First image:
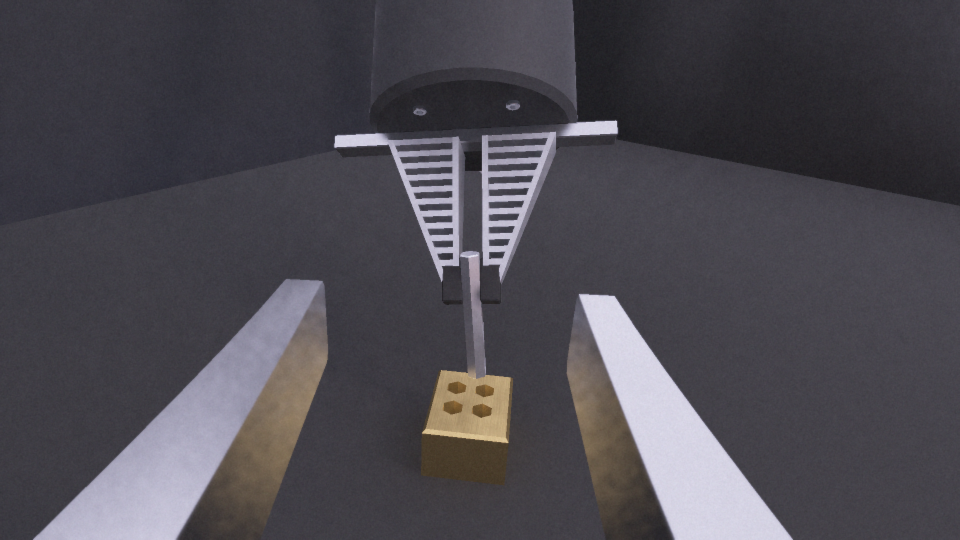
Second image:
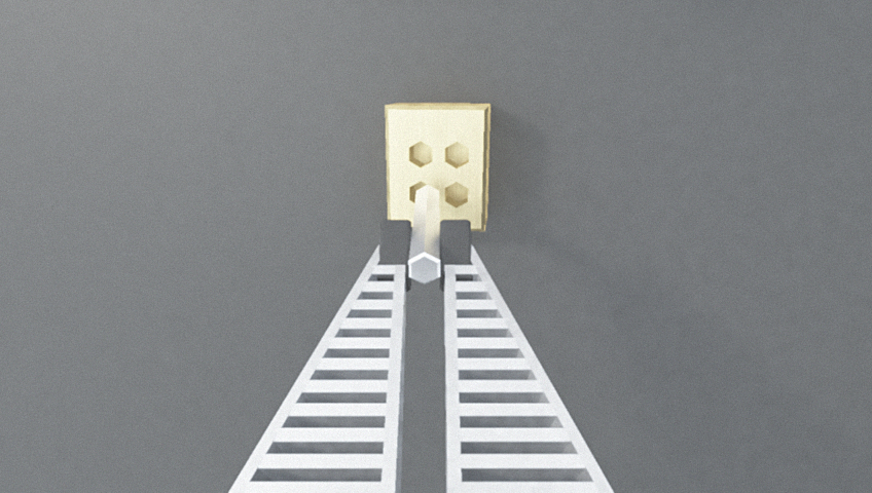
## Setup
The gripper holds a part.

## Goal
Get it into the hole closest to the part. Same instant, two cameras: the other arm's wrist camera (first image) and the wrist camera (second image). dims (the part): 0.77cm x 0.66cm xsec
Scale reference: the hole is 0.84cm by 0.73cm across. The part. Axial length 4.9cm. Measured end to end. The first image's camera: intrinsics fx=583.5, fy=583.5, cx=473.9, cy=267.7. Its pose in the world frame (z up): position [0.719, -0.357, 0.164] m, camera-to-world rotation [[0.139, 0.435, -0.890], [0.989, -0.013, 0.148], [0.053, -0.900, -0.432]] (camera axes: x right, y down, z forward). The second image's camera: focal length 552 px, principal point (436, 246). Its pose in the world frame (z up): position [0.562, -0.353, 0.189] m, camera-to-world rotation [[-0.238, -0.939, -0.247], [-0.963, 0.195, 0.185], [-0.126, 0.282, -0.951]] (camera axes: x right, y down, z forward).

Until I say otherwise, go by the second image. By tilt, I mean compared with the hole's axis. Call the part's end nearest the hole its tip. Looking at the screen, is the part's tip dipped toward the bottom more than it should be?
No
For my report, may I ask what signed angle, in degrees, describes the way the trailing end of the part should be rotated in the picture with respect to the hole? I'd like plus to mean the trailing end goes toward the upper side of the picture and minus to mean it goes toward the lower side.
+7.2°
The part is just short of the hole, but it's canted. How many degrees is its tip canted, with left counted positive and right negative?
+7.0°
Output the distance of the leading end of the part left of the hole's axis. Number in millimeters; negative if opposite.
-3
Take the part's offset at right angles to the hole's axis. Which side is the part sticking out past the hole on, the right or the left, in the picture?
right
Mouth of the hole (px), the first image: (484, 390)
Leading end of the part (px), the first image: (477, 375)
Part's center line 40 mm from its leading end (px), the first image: (471, 277)
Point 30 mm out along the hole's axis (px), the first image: (489, 325)
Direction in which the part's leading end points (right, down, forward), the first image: [0.06, 0.95, 0.30]
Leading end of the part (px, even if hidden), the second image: (427, 196)
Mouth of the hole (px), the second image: (420, 194)
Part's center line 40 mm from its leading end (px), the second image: (425, 252)
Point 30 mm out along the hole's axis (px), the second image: (403, 216)
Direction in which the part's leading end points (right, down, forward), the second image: [0.00, -0.40, 0.92]
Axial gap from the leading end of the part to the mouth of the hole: 8 mm
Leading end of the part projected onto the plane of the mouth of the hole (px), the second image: (431, 191)
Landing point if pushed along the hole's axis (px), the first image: (476, 391)
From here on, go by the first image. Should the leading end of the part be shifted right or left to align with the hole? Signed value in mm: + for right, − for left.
3
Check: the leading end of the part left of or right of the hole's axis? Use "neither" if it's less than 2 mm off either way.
Left
